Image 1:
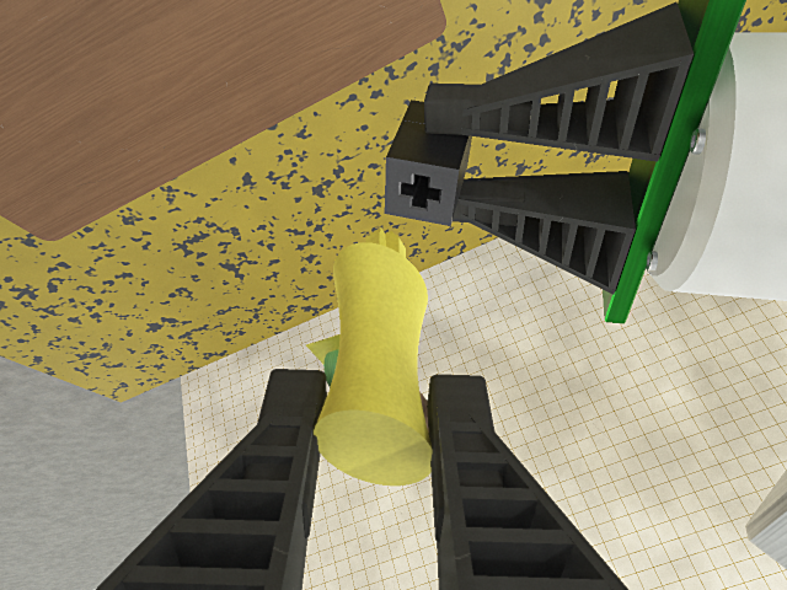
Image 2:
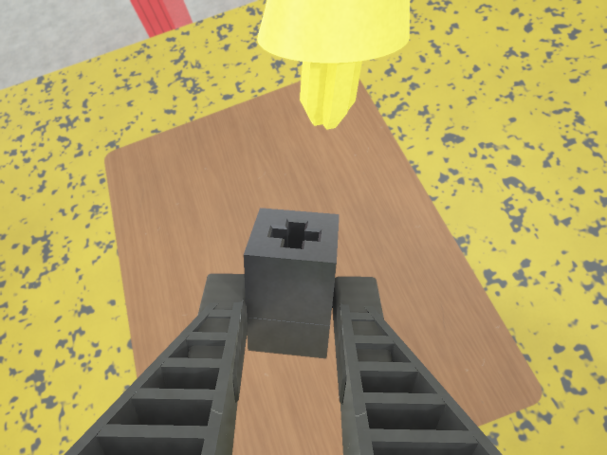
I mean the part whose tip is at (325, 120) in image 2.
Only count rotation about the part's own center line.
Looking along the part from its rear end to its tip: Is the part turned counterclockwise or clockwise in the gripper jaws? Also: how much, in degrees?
counterclockwise, 28°

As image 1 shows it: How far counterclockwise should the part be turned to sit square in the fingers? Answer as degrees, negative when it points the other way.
-28
